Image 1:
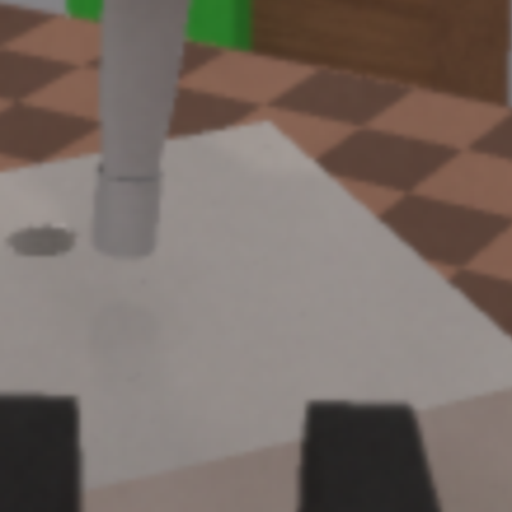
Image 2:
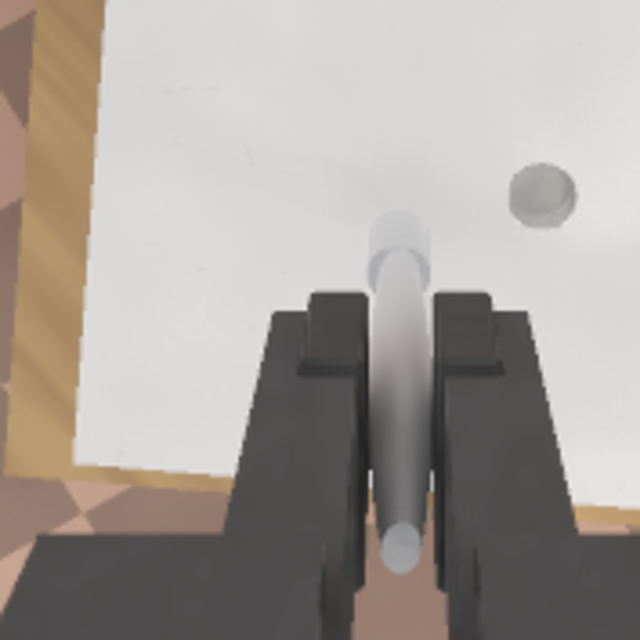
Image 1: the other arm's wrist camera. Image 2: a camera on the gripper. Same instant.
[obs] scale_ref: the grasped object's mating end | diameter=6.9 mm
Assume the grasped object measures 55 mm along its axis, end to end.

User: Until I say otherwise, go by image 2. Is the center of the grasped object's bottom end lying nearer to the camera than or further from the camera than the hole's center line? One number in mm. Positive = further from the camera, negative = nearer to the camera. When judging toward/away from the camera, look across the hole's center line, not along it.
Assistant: 0.7
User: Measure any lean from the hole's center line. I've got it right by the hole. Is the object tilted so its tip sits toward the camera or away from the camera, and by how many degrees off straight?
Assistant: Tip toward the camera, 8°
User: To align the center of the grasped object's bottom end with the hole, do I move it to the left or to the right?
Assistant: right
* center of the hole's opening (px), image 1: [42, 240]
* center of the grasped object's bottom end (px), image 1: [123, 246]
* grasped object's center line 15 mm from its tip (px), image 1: [135, 113]
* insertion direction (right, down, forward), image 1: [0.02, 0.89, 0.46]
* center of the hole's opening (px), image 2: [541, 197]
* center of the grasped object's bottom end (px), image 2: [398, 236]
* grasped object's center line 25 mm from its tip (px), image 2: [399, 356]
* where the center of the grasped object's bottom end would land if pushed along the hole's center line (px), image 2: [398, 219]
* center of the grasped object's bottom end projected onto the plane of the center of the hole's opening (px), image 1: [125, 293]
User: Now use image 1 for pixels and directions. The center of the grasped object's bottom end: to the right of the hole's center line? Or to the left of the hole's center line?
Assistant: right
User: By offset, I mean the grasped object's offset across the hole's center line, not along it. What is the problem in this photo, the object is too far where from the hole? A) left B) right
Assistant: B
